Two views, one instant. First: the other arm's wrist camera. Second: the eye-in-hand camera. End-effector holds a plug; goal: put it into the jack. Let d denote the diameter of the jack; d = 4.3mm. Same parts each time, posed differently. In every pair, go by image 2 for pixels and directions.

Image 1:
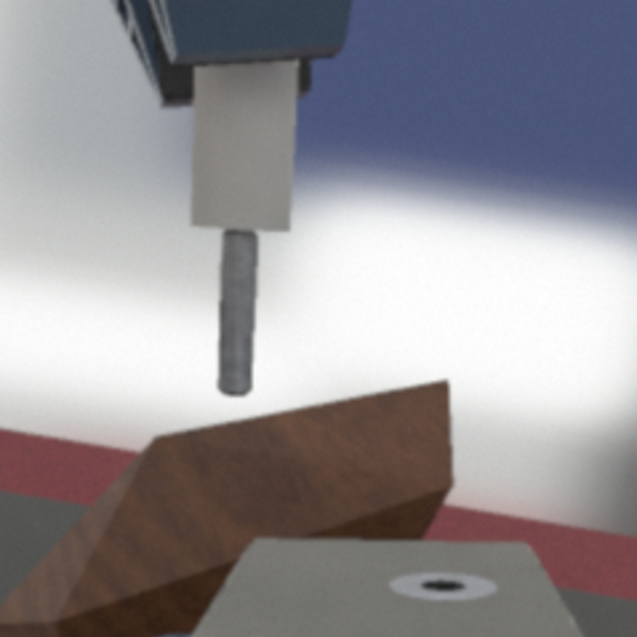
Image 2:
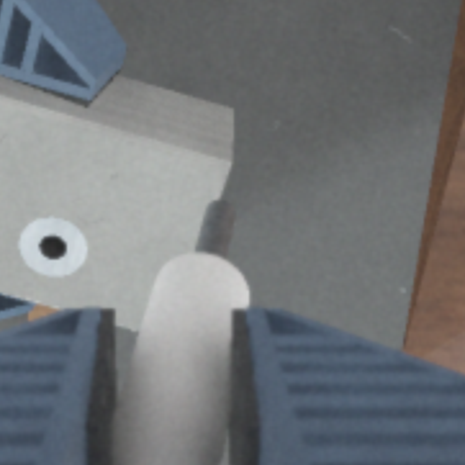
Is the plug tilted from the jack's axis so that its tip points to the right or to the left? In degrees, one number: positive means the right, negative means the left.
5.0
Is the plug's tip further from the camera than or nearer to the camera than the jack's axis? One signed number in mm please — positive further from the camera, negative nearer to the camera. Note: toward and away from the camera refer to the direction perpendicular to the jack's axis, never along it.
-21

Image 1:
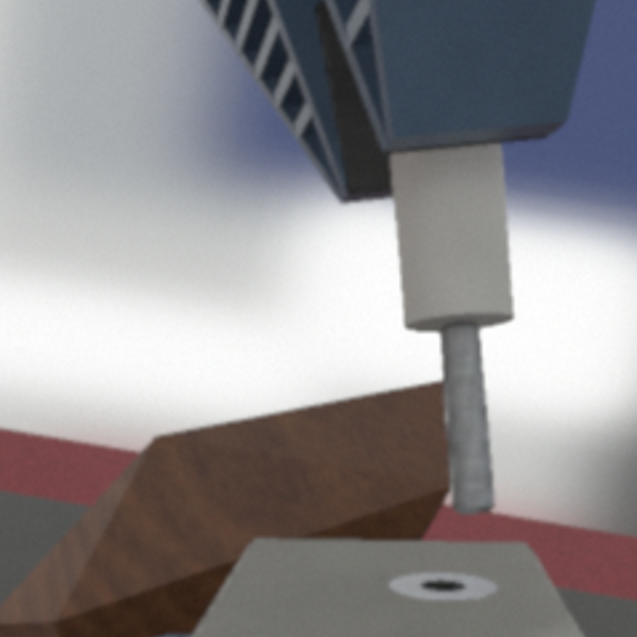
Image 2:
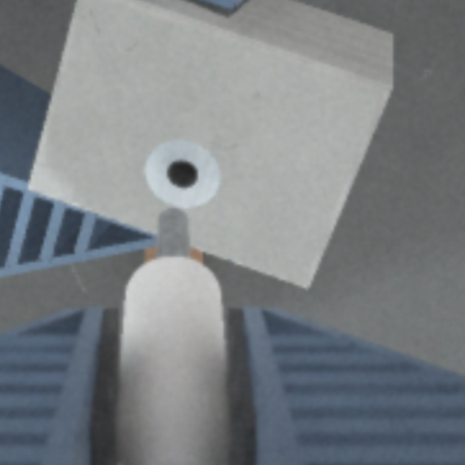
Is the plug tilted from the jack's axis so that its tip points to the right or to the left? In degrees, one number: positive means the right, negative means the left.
-9.7
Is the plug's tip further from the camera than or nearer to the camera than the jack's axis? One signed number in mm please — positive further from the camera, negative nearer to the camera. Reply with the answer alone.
3

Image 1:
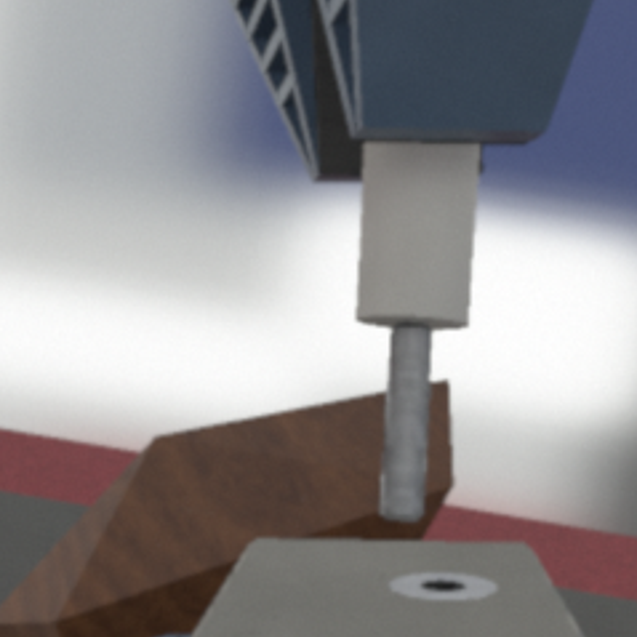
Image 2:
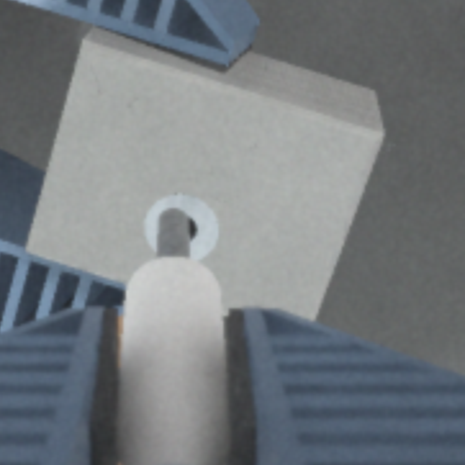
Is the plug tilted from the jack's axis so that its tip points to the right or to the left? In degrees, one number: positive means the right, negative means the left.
-7.5
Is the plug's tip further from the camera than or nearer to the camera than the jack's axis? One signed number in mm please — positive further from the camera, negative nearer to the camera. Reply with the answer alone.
-4
